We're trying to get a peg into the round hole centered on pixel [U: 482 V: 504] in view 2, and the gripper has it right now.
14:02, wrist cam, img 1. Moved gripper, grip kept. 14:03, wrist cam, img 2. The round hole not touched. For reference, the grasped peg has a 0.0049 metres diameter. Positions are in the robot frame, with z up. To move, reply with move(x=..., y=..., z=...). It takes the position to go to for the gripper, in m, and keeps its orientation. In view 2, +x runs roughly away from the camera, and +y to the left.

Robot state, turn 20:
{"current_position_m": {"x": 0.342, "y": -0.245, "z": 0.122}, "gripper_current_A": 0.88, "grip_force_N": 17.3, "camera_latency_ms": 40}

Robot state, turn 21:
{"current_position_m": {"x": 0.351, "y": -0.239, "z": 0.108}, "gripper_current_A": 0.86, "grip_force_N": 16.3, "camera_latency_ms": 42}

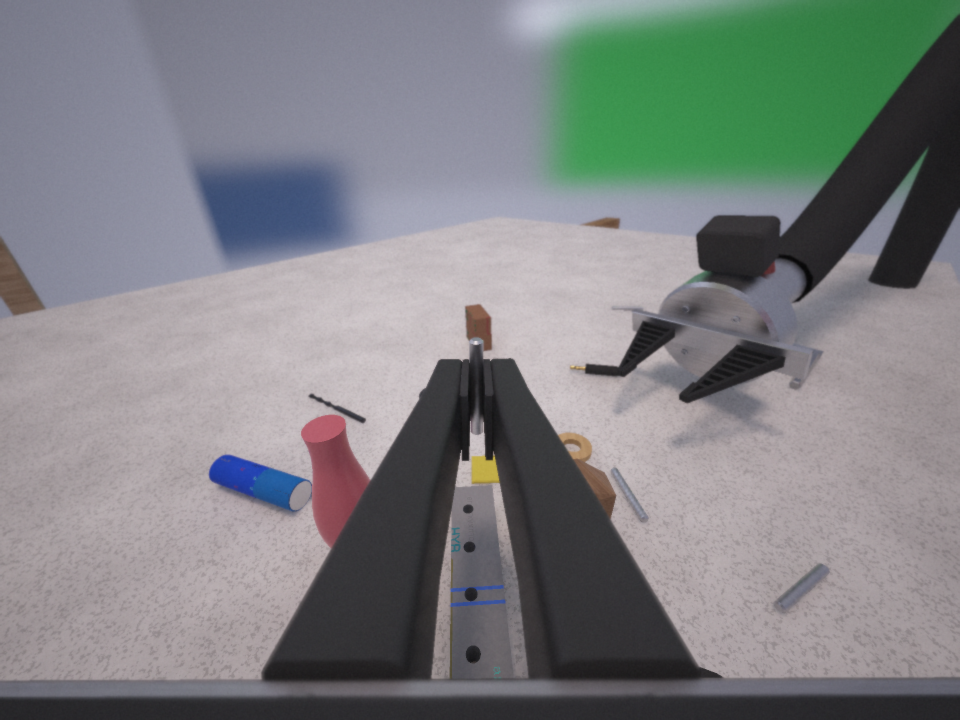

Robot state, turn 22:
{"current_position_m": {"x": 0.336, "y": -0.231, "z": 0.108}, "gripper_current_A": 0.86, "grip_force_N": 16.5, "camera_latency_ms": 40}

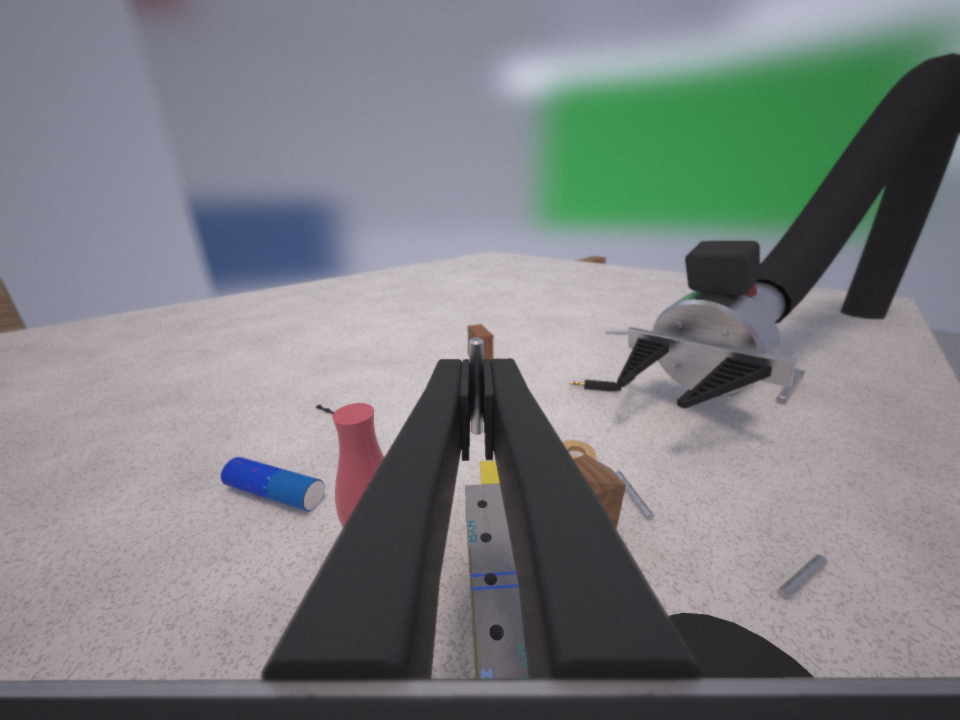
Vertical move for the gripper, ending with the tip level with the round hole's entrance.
move(x=0.336, y=-0.231, z=0.037)

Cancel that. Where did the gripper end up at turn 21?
{"x": 0.351, "y": -0.239, "z": 0.108}

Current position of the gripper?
{"x": 0.336, "y": -0.231, "z": 0.108}
